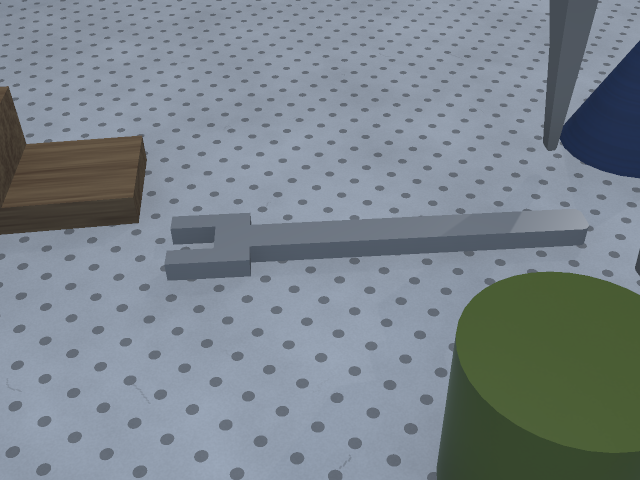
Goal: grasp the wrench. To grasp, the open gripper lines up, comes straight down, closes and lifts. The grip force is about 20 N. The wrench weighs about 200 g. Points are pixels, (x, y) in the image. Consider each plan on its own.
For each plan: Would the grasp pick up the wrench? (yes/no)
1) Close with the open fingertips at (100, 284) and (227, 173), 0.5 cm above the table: no
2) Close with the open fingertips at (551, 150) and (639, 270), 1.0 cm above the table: no
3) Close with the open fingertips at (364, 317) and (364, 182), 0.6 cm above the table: yes
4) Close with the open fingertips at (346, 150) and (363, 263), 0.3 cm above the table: yes
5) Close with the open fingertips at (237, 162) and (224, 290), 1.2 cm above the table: no
